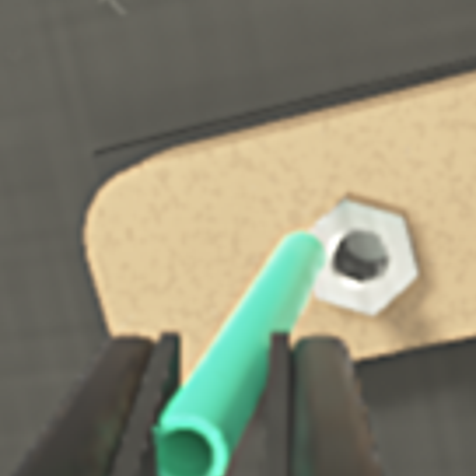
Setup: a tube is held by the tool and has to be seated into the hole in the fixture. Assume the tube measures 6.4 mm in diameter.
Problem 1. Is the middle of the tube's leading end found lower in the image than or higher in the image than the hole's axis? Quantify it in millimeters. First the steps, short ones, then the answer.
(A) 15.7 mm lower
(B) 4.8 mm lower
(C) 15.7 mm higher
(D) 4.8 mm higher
Leading end at (302, 255), hole at (358, 258)
Gap along the axis ≈ 19.5 mm
Pushed straight in, it lands at (324, 224)
Its miss has a component of 32.4 px up in the image
Scale that way ≈ 6.74 px/mm
Offset = 32.4 / 6.74 = 4.8 mm
=> D
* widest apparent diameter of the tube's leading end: 49 px
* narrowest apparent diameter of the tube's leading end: 47 px
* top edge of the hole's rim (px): (359, 231)
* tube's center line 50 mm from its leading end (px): (216, 403)
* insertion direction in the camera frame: [0.17, -0.21, 0.96]
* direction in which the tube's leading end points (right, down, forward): [0.16, -0.23, 0.96]
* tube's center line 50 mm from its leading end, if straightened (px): (206, 390)
